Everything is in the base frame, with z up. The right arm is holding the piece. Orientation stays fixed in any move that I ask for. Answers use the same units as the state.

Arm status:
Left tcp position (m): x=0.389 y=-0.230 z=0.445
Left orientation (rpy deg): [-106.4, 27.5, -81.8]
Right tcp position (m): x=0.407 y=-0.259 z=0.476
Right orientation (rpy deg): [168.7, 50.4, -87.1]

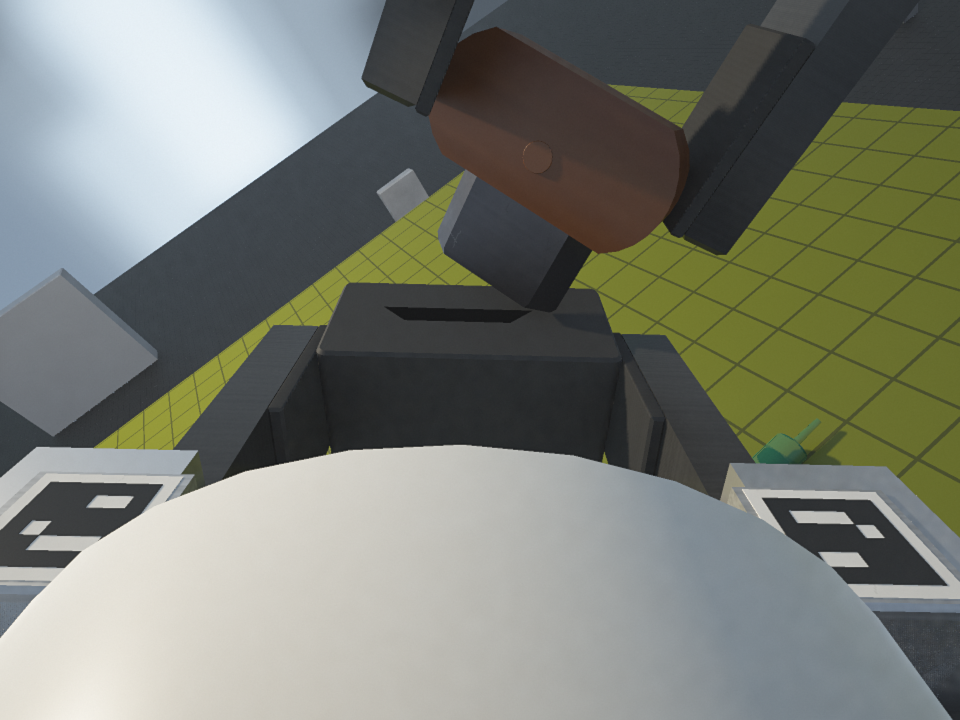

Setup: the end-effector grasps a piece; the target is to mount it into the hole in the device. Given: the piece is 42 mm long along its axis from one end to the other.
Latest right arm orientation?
[168.7, 50.4, -87.1]
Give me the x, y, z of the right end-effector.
x=0.407 y=-0.259 z=0.476
